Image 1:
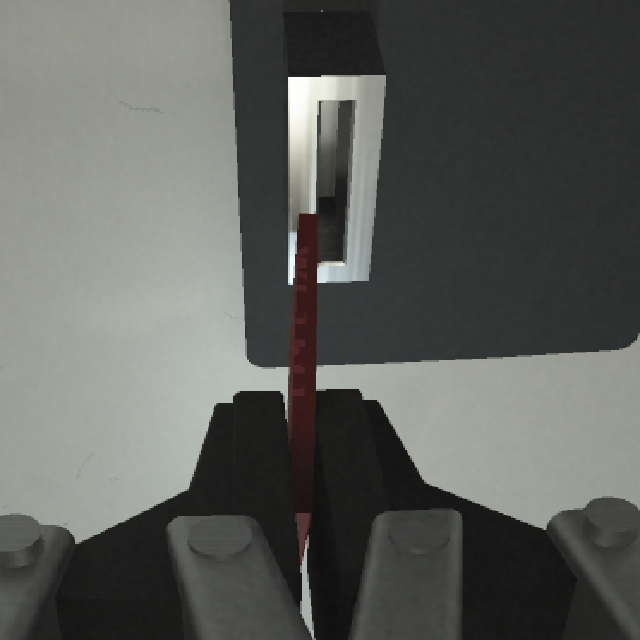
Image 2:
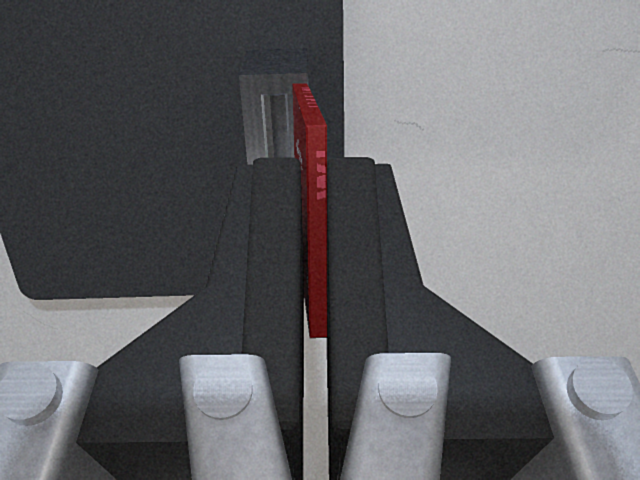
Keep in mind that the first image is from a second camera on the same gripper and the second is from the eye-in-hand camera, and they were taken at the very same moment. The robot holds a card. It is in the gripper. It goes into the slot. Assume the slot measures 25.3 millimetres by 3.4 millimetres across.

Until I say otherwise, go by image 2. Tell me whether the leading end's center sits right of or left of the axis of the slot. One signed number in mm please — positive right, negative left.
3.5
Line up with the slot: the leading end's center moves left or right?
Left
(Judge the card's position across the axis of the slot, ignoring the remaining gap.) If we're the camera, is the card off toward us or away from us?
toward us
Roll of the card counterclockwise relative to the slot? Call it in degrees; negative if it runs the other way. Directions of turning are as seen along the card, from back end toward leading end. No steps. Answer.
-2
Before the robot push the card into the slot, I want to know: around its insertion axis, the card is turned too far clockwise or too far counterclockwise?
Too far clockwise
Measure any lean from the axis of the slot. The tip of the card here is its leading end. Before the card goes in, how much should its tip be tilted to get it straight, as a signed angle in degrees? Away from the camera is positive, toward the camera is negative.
-11°
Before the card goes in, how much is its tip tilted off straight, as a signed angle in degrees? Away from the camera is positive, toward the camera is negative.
+11°
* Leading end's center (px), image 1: (303, 274)
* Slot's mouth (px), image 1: (333, 189)
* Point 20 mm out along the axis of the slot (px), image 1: (349, 319)
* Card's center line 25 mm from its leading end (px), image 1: (297, 481)
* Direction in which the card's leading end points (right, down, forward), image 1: [0.05, -0.83, 0.56]
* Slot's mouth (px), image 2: (279, 169)
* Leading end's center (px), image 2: (301, 164)
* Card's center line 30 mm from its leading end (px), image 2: (316, 232)
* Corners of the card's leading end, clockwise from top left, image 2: (292, 83), (306, 83), (309, 237), (296, 238)
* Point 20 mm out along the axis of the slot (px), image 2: (273, 231)
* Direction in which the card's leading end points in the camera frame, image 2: [-0.08, -0.36, 0.93]
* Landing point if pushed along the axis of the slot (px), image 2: (302, 140)
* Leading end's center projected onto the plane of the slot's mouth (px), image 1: (298, 221)
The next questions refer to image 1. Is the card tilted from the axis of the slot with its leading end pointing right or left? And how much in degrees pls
Right, 5°
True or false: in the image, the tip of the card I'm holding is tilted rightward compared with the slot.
True
